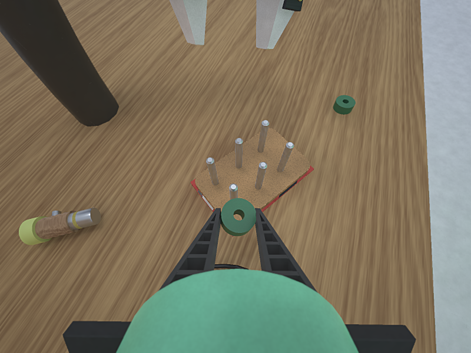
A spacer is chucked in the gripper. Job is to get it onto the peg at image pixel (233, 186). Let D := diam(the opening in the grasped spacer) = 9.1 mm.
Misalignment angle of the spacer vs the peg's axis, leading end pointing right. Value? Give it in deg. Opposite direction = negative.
-8
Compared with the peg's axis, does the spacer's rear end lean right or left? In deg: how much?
Right, 8°
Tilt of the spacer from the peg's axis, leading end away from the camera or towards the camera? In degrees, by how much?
Towards, 1°
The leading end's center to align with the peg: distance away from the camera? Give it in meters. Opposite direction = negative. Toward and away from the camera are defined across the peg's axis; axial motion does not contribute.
0.0317
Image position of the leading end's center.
[236, 219]
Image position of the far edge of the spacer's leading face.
[236, 203]
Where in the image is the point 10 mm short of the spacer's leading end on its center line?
[238, 216]
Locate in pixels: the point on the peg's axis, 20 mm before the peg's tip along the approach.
[233, 177]
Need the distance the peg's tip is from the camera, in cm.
19.5 cm
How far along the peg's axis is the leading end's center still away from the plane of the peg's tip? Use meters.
0.0025 m
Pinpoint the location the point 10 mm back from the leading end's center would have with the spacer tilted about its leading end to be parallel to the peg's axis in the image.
[236, 216]
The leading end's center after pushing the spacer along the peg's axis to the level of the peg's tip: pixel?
[236, 220]
